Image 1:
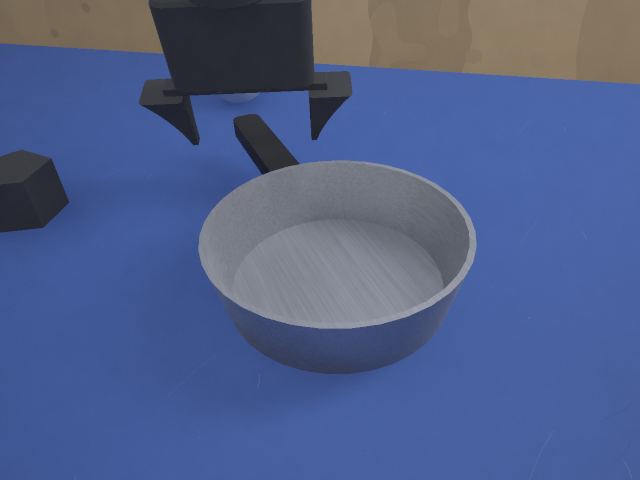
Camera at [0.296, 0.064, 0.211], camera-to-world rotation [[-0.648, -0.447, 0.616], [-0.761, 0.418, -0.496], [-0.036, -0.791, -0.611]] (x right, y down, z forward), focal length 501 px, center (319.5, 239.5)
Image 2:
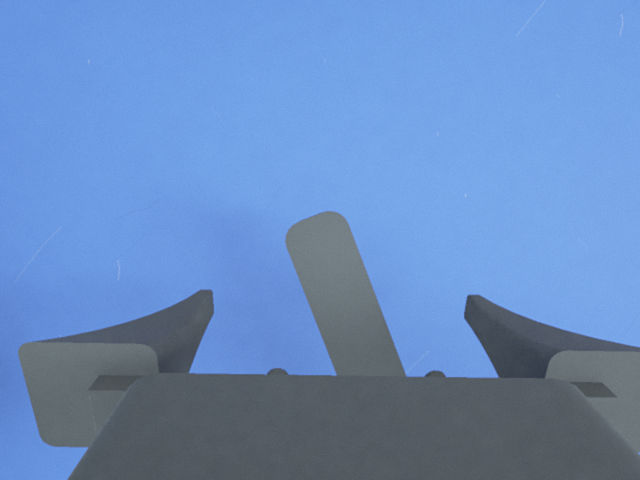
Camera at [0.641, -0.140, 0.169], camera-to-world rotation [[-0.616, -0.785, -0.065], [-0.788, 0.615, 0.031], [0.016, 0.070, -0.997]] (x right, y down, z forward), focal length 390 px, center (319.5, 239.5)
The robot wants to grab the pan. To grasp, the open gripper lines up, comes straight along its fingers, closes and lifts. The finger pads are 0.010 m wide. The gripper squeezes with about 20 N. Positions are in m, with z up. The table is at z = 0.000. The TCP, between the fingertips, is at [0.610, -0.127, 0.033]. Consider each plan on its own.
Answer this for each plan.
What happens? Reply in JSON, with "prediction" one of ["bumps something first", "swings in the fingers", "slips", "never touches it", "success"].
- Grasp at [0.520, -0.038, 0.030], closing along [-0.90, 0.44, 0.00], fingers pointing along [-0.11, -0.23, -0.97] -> {"prediction": "bumps something first"}
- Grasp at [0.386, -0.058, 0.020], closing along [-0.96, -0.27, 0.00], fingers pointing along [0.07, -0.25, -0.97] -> {"prediction": "swings in the fingers"}
